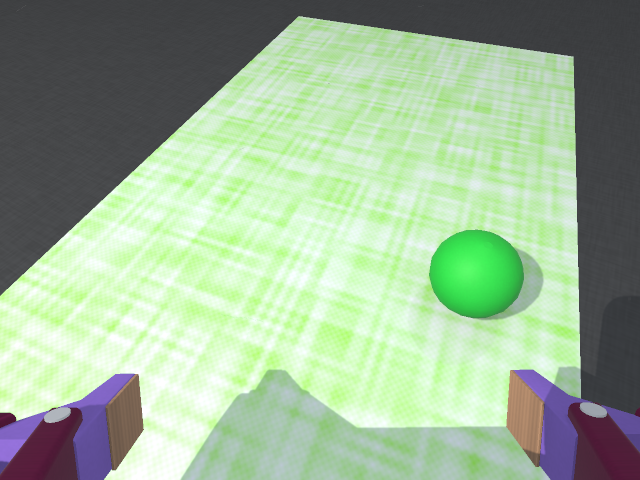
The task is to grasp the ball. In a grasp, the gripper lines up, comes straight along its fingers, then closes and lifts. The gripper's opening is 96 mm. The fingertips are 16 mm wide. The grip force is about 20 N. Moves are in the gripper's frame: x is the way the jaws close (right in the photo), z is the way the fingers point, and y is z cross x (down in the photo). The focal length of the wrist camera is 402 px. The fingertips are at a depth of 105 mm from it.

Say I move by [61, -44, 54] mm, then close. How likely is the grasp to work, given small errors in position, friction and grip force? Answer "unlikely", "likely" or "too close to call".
unlikely

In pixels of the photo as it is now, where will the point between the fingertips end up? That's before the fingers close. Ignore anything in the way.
[485, 210]

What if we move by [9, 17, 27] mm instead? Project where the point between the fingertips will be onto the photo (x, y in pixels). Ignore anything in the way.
[350, 401]

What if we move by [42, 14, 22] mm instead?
[456, 401]

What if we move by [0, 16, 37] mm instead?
[324, 382]

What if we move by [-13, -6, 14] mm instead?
[278, 356]
